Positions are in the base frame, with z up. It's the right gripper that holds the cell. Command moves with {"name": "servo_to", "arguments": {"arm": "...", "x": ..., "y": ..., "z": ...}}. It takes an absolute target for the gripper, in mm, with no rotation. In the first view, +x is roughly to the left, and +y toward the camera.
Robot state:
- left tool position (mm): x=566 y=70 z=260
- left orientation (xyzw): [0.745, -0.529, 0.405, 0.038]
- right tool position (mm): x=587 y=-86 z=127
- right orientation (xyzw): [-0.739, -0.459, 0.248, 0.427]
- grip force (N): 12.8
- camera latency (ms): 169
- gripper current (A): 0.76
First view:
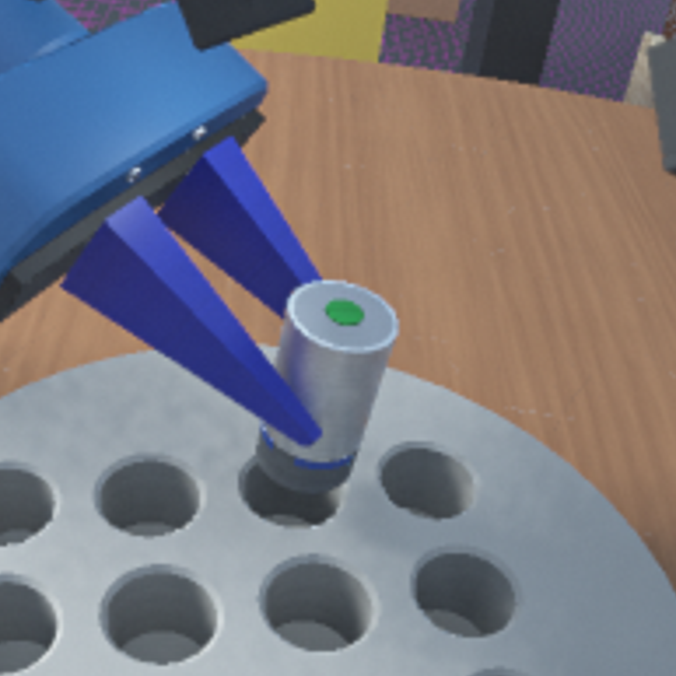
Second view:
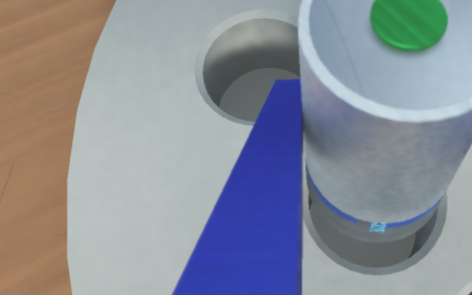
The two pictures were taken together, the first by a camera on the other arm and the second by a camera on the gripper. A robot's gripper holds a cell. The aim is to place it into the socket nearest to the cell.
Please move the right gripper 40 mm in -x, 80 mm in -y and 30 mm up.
{"name": "servo_to", "arguments": {"arm": "right", "x": 547, "y": -166, "z": 157}}
